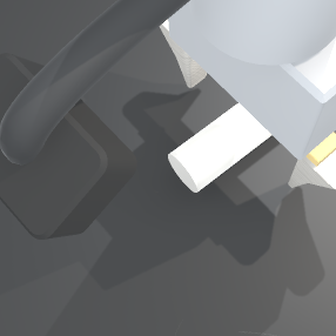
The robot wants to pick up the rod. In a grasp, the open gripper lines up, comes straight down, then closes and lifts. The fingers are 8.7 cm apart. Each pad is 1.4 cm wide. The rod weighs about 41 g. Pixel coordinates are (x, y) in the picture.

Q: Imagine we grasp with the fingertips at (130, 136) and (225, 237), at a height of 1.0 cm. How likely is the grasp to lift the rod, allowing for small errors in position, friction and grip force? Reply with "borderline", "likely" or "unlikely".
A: borderline
